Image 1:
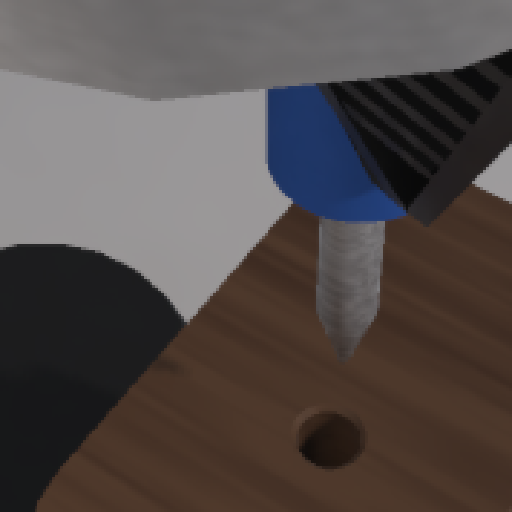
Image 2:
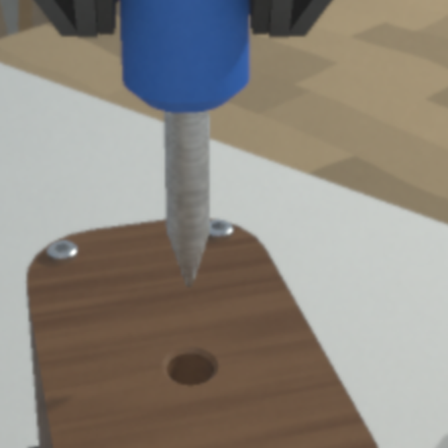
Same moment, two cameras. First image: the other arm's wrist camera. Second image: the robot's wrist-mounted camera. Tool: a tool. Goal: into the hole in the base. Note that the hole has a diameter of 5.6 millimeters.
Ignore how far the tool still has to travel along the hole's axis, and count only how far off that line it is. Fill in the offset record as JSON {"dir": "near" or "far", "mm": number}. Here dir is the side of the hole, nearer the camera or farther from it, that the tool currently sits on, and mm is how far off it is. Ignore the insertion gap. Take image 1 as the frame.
{"dir": "far", "mm": 1.2}
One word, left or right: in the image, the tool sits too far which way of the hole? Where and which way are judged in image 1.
right
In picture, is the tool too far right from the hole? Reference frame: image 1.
Yes
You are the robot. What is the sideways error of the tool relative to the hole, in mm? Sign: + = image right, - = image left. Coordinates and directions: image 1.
+1.0 mm
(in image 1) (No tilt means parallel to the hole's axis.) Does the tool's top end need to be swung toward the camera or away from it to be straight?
The top end needs to be swung toward the camera.
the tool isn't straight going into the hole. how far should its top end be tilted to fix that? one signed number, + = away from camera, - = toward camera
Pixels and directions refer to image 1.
-2°
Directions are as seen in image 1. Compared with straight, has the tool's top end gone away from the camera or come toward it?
Away
